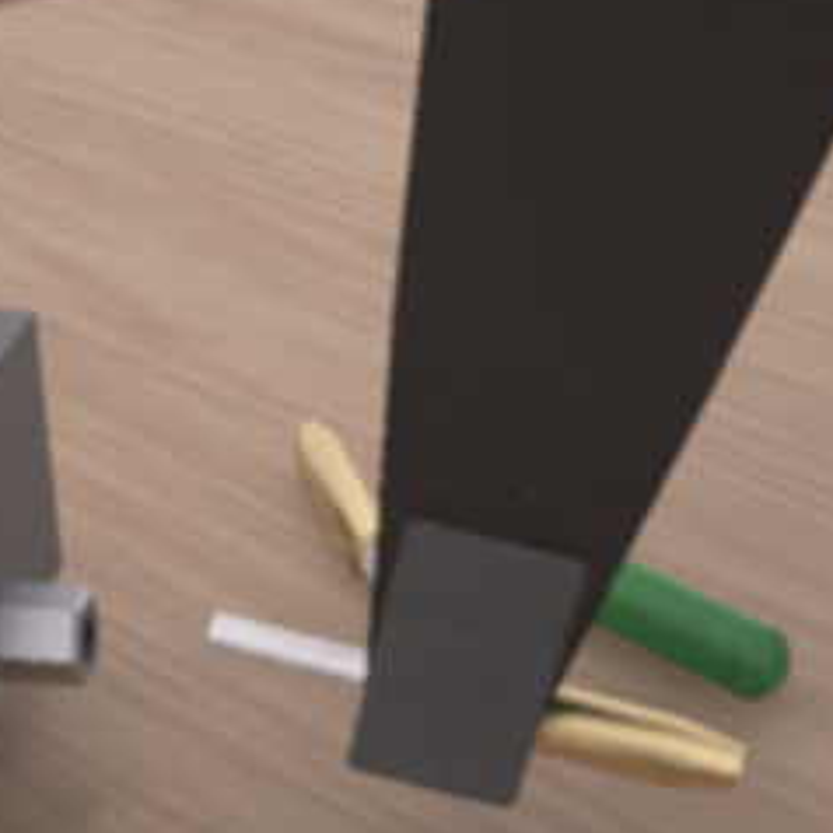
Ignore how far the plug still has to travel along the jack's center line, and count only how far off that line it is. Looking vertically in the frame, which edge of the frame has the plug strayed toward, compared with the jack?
The top edge

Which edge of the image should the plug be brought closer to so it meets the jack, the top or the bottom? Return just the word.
bottom

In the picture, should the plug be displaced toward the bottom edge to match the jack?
Yes

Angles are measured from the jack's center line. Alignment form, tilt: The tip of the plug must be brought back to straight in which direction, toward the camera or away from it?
The tip must be brought back 2° toward the camera.

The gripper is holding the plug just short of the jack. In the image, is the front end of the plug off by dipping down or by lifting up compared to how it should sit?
up
